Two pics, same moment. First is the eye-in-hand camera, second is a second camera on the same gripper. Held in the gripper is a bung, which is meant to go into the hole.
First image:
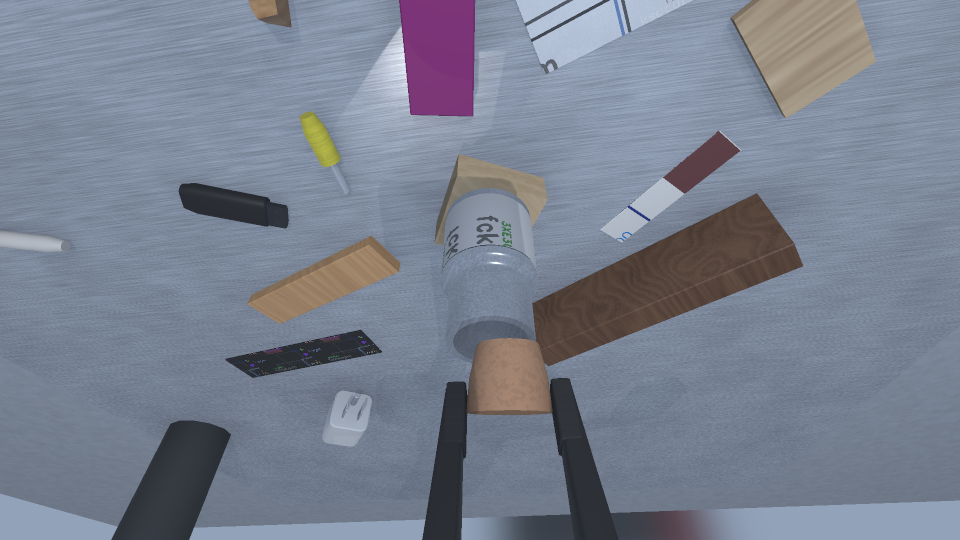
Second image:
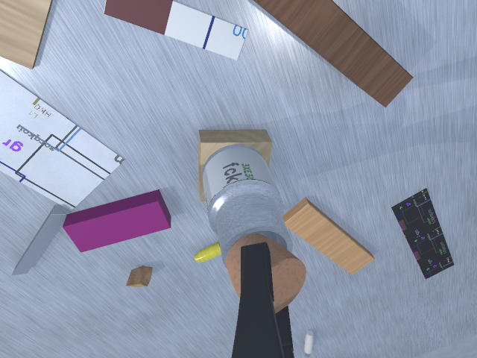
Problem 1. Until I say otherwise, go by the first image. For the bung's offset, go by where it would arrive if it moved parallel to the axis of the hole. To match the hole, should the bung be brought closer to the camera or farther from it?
Farther
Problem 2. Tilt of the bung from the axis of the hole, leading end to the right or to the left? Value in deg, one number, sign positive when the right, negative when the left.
1
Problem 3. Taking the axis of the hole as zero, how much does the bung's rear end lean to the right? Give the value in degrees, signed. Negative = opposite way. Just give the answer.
-1
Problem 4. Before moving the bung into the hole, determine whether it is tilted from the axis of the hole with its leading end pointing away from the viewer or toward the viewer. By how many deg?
20° toward
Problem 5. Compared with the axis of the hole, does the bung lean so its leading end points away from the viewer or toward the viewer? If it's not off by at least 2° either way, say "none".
toward
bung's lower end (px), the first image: (507,345)
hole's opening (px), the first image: (490,342)
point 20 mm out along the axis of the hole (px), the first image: (491,392)
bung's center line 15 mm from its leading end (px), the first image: (508,388)
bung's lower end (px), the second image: (247,254)
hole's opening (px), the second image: (258,253)
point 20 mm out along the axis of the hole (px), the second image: (268,288)
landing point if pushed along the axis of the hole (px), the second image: (245,247)
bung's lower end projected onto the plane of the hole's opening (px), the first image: (507,335)
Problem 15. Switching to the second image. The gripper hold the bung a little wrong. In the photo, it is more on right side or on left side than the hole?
Left side
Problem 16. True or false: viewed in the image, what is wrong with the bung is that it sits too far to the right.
False
